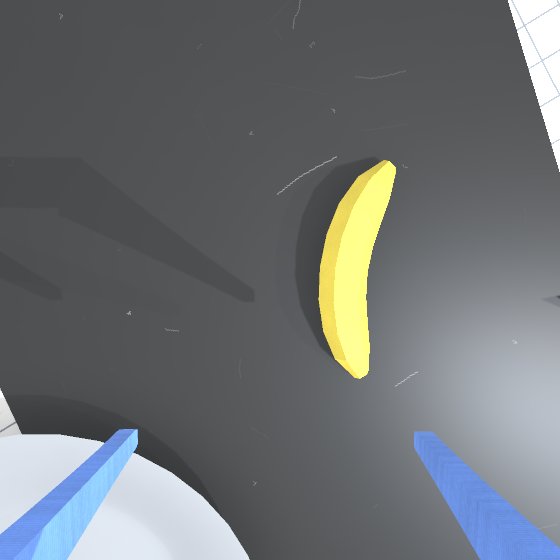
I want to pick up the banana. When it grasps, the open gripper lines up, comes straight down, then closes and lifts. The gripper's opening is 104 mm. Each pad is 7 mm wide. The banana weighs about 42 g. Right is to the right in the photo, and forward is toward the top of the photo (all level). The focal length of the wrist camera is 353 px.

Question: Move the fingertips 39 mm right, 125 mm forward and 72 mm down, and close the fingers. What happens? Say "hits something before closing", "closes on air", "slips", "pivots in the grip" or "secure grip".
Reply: closes on air
